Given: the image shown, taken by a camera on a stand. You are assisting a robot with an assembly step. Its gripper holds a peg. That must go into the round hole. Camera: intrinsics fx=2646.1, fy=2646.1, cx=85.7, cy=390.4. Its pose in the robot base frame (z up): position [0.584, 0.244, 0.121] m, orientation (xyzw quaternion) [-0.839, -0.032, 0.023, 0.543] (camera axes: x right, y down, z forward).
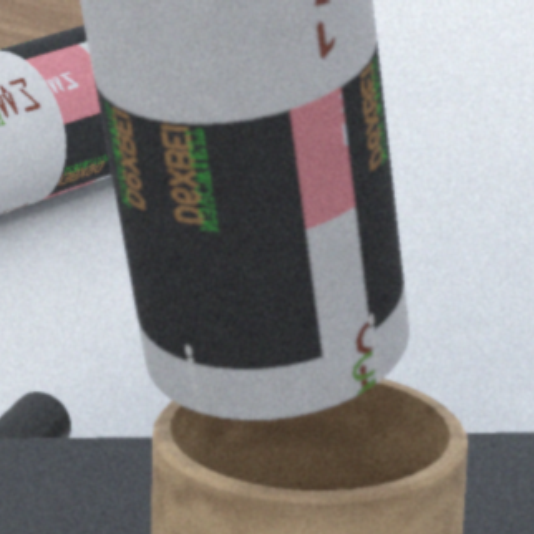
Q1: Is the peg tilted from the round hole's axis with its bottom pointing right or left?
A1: Right
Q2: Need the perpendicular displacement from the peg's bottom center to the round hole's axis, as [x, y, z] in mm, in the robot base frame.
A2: [2.8, 1.1, 0.0]
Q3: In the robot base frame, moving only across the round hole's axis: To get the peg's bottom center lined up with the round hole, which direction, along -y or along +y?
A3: +y
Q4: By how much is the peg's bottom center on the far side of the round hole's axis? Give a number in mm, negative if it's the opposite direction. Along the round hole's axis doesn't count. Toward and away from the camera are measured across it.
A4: -1.1
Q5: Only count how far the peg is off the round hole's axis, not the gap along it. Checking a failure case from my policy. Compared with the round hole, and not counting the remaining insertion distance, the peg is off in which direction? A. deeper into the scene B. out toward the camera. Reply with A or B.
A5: B
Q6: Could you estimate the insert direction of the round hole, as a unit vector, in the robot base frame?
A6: [0.00, 0.00, -1.00]
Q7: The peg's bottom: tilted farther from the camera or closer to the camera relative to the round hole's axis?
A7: Farther
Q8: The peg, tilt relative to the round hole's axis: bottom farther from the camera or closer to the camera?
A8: Farther
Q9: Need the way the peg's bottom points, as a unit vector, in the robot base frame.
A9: [0.14, 0.19, -0.97]
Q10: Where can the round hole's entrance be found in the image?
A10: (309, 429)
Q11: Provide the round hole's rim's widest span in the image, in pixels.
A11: 280
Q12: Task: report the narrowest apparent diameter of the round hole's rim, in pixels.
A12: 118
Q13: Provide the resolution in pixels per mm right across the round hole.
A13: 12.8
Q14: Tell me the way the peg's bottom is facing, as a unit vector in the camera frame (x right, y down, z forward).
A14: [0.16, 0.81, 0.56]
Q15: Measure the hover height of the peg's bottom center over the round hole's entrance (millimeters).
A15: 7.8
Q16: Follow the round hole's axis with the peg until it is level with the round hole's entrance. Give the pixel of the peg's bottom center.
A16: (273, 433)
